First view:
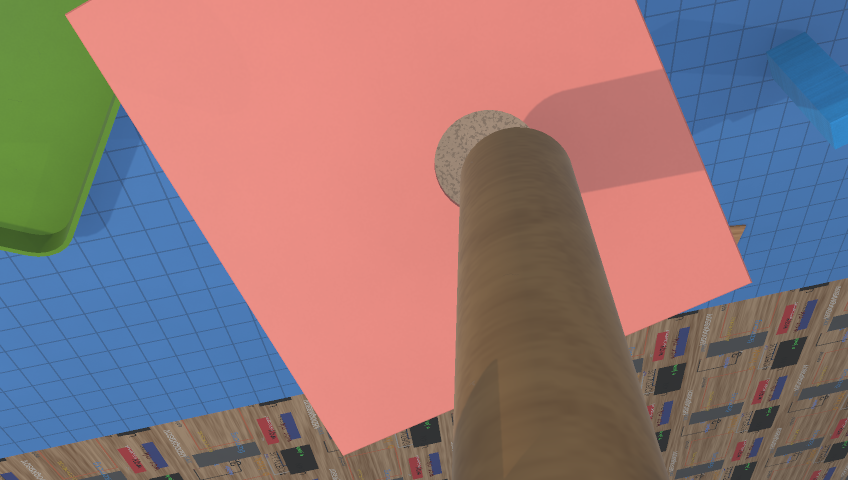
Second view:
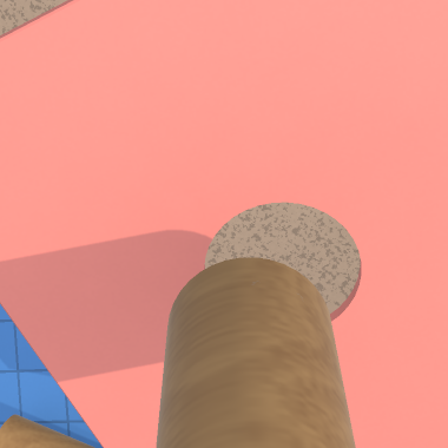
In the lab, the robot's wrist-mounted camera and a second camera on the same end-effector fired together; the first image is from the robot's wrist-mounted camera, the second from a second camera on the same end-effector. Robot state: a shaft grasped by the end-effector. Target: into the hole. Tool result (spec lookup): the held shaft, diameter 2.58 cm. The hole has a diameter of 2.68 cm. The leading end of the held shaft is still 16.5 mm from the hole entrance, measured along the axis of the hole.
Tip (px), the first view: [516, 181]
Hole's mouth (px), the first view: [488, 163]
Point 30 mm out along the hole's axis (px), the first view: [493, 198]
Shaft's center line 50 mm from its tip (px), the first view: [531, 291]
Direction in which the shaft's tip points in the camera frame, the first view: [0.05, -0.45, 0.89]
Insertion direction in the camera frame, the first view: [0.04, -0.33, 0.94]
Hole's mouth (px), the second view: [282, 270]
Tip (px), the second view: [249, 333]
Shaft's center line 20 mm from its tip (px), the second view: [253, 409]
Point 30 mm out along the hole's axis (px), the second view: [291, 392]
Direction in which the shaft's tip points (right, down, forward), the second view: [0.04, -0.22, 0.97]
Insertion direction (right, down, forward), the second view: [0.05, -0.34, 0.94]
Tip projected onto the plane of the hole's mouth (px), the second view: [248, 271]
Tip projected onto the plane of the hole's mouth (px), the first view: [511, 163]
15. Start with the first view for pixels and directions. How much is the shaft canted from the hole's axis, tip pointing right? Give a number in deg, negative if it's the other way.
0.8
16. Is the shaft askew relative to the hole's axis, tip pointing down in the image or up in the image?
Up
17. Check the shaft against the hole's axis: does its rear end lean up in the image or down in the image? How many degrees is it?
Down, 7.1°
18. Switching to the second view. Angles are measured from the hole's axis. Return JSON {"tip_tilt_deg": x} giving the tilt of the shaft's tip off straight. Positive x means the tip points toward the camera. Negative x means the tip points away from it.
{"tip_tilt_deg": -7.1}
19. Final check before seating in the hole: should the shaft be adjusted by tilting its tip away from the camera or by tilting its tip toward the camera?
It should be adjusted by tilting its tip 7.1° toward the camera.
